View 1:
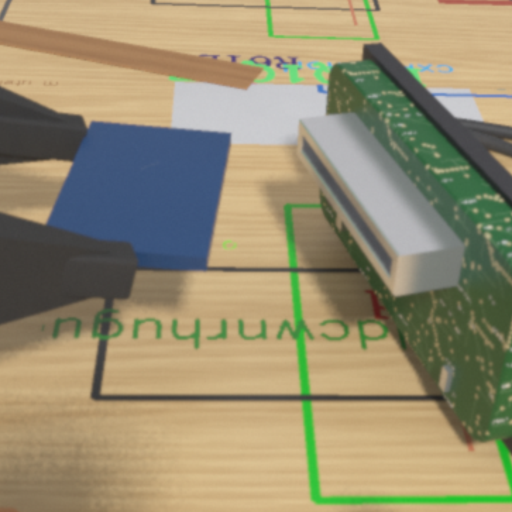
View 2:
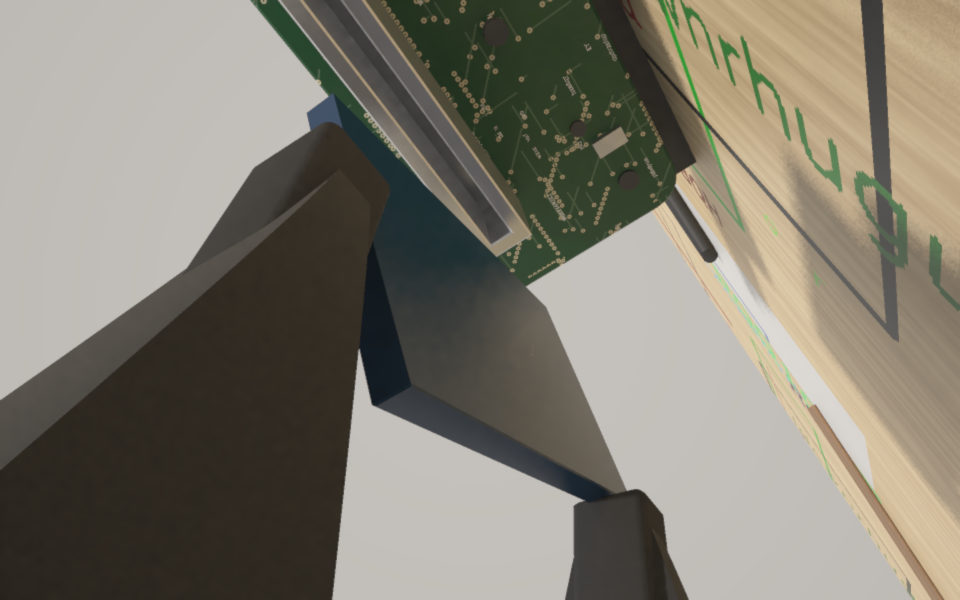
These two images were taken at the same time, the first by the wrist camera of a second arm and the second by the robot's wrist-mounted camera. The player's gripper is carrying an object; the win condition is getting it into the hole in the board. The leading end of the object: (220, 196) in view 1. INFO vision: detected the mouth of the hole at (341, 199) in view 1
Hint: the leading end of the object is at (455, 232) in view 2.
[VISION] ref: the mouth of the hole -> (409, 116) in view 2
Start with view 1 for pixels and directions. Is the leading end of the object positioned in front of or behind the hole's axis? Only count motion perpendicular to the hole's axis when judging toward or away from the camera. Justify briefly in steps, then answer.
View 1: leading end at (220, 196), hole at (341, 199)
View 2: leading end at (455, 232), hole at (409, 116)
Let g be the gap along the axis, d the offset away from view 1's camera, and s the offset downward in view 1
s ≈ -5.1 mm
In view 1 it looks 31.0 mm out along the axis: 0.94 g + 0.35 d = 31.0
In view 2 it looks 5.8 mm across the axis (right is positive): 0.91 d + 0.41 s = 5.8
Solving: g = 29.8 mm, d = 8.7 mm
=> behind
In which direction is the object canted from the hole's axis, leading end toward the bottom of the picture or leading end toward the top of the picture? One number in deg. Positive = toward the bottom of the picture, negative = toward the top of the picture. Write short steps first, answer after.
Leading end at (220, 196)
30 mm back along its center line: (104, 186)
If it were straight, that would be at (104, 211)
The difference has a component of 25.6 px toward the top of the picture
At about 3.96 px/mm, that's 25.6 / 3.96 = 6.5 mm
Its back end leans asin(6.5 / 30) = 13° that way, so its leading end points toward the bottom of the picture
=> +13
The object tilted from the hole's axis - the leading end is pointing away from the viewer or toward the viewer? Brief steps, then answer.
If it were straight, the object would be seen about 76° from end-on
It's seen about 94° from end-on
Its back end leans 94 - 76 = 18° away from the viewer, so its leading end points toward the viewer
=> toward
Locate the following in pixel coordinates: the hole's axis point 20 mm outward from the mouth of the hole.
(268, 209)
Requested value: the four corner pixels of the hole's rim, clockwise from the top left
(301, 134), (391, 260), (389, 277), (300, 150)
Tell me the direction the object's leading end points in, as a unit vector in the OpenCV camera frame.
[1.00, 0.08, 0.01]
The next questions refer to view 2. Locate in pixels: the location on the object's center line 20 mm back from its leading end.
(493, 336)
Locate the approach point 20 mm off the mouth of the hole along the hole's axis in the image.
(412, 159)
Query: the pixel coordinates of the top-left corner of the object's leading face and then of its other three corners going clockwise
(306, 111), (332, 92), (545, 305), (527, 316)
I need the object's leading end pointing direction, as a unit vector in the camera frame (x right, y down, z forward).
[-0.28, -0.78, 0.56]
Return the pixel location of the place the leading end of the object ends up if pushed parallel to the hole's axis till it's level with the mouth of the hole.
(442, 157)
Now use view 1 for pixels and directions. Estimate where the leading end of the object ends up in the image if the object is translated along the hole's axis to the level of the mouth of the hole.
(328, 181)
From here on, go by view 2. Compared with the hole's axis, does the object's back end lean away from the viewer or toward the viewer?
away
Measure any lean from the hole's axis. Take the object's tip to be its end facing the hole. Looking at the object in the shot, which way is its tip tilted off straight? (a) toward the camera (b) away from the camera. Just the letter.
a
